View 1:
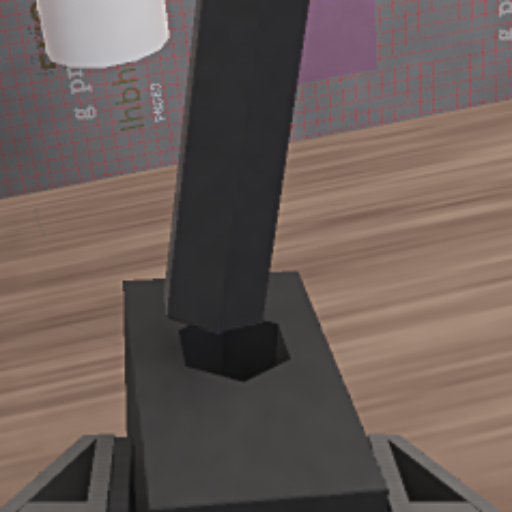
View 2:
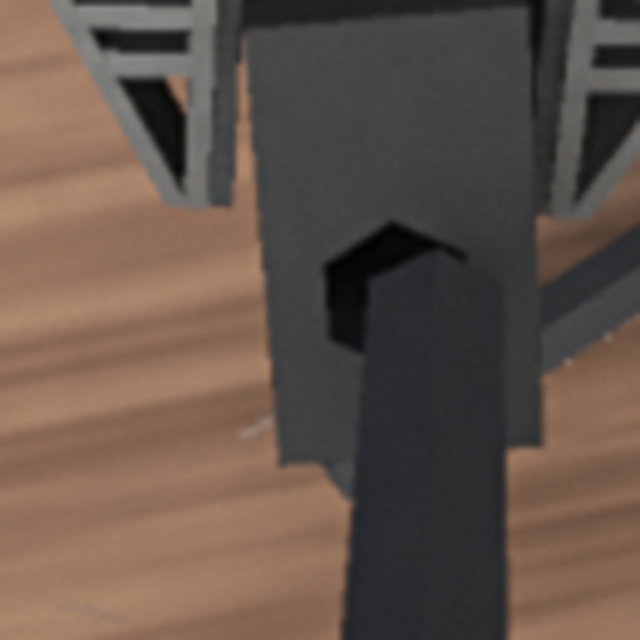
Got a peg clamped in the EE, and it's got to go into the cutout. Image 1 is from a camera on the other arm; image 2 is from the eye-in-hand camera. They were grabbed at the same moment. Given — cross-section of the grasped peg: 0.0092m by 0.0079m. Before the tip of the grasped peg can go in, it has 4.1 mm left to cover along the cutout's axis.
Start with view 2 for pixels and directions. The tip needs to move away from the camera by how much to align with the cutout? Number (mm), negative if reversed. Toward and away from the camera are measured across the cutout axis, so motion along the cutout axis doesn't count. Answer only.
0.3
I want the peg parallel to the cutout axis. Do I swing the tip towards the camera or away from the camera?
Away
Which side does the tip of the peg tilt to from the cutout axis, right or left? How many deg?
Right, 7°
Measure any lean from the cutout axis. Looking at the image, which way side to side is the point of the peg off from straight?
Right
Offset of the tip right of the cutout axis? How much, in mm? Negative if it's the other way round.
2.1
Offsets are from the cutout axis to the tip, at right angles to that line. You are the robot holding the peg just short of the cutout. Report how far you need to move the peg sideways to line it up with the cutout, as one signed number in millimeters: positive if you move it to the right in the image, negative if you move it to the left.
-2.1 mm
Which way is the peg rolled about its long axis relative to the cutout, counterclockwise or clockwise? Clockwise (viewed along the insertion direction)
Clockwise
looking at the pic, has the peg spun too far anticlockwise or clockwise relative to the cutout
clockwise
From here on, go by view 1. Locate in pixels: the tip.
(211, 310)
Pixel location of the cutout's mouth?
(233, 344)
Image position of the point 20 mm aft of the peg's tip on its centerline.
(241, 79)
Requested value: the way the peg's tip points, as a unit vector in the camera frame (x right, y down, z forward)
[-0.11, 0.94, 0.32]
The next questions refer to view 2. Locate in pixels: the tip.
(436, 311)
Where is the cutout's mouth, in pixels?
(397, 296)
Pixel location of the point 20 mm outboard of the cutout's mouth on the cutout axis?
(424, 440)
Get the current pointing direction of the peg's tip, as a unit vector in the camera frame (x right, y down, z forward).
[0.10, -0.46, 0.88]
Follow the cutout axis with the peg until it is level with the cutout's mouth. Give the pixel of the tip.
(430, 285)
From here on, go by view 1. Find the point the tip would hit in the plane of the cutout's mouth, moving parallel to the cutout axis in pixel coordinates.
(210, 350)
